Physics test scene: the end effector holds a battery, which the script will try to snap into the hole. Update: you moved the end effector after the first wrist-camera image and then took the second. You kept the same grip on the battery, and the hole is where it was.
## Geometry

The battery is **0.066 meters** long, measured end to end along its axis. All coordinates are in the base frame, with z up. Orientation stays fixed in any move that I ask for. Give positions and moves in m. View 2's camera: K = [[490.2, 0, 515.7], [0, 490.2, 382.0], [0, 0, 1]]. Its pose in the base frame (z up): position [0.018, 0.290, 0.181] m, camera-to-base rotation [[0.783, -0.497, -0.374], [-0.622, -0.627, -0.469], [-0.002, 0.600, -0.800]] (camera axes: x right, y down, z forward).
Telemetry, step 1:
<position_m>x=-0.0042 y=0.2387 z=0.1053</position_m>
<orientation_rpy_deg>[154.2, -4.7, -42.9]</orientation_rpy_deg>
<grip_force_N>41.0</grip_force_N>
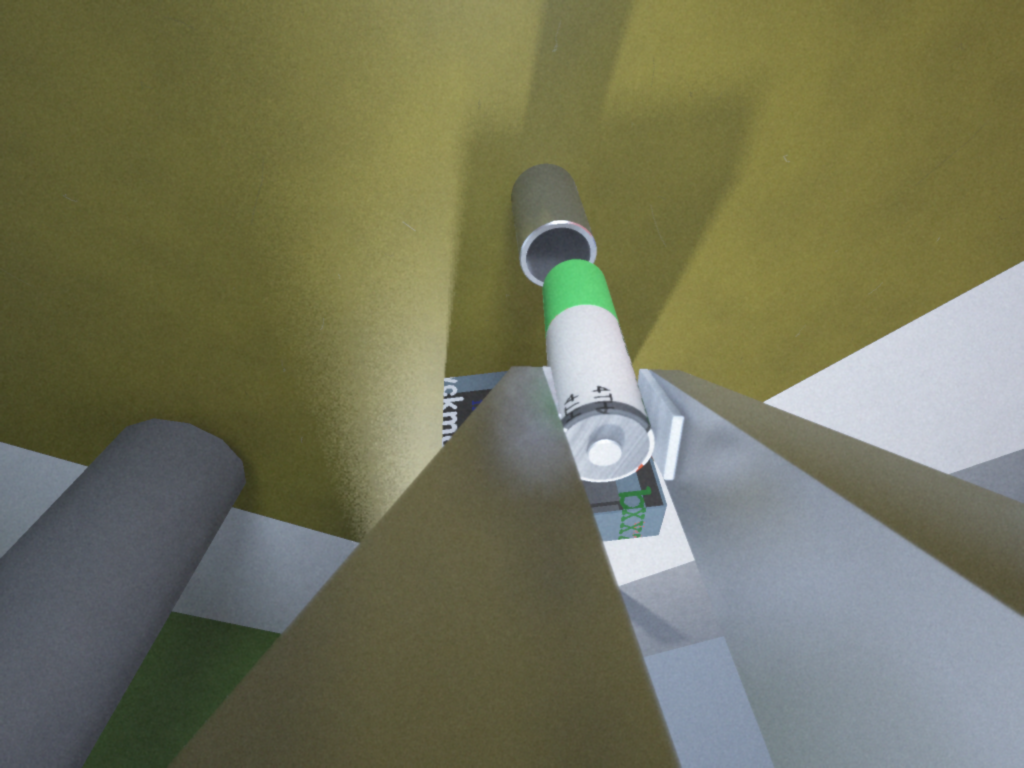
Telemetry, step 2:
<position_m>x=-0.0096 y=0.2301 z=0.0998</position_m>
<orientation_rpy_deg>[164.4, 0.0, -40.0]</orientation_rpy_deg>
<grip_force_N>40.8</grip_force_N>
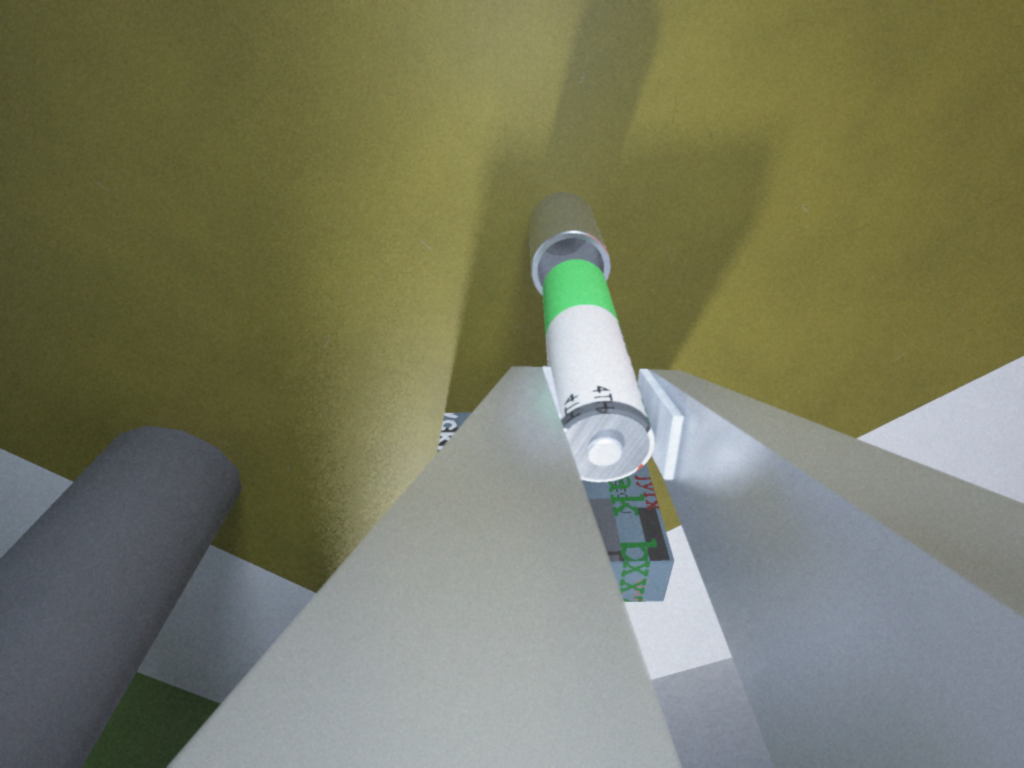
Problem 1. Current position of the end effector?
x=-0.0096 y=0.2301 z=0.0998

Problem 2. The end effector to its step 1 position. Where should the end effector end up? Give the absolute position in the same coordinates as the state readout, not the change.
x=-0.0042 y=0.2387 z=0.1053

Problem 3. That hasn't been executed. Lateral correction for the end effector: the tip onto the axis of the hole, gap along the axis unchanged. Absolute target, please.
x=-0.0094 y=0.2304 z=0.0998
